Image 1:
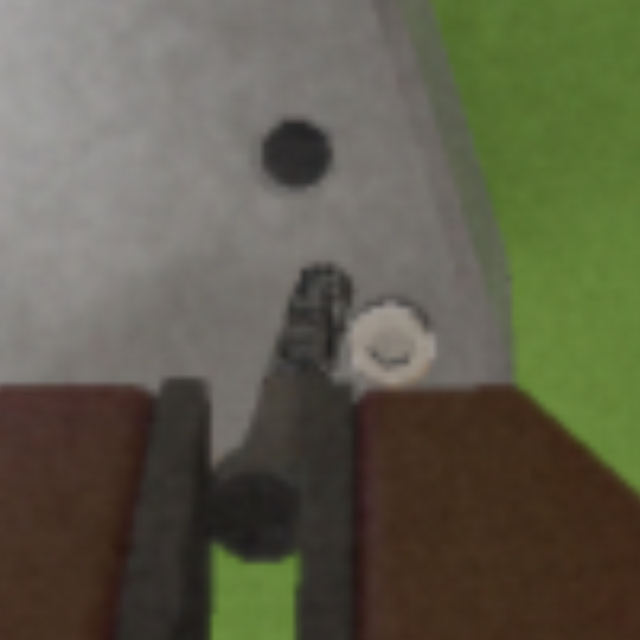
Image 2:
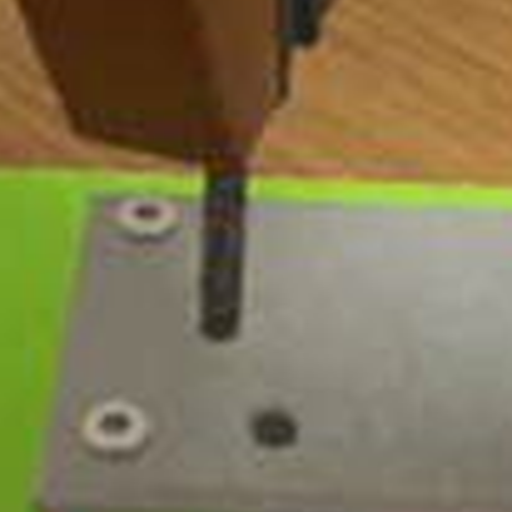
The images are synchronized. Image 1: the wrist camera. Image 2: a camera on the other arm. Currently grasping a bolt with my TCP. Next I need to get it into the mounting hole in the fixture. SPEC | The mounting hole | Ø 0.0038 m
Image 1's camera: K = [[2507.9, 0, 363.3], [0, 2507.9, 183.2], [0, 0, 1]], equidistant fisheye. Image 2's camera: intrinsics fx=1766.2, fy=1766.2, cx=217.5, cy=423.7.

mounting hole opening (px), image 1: [296, 158]
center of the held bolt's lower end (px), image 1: [324, 289]
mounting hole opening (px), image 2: [273, 424]
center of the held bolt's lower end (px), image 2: [220, 330]
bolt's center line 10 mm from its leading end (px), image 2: [224, 209]
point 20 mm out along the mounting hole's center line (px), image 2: [279, 207]
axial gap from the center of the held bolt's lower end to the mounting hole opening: 10 mm
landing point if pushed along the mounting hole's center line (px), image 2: [220, 431]
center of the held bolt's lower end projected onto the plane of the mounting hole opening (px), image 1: [333, 218]
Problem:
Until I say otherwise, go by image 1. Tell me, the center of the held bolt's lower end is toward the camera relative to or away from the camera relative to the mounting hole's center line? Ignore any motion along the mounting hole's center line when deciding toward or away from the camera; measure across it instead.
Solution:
away
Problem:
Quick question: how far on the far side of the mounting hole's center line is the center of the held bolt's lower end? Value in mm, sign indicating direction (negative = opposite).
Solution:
+3
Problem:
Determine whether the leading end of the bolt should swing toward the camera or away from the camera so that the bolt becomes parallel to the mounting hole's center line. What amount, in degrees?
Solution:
0°
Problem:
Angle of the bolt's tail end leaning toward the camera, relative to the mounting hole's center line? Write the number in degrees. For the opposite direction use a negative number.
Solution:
0
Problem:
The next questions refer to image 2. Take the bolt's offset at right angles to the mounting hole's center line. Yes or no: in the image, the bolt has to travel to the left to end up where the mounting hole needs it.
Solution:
No
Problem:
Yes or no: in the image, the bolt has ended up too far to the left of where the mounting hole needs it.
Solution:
Yes
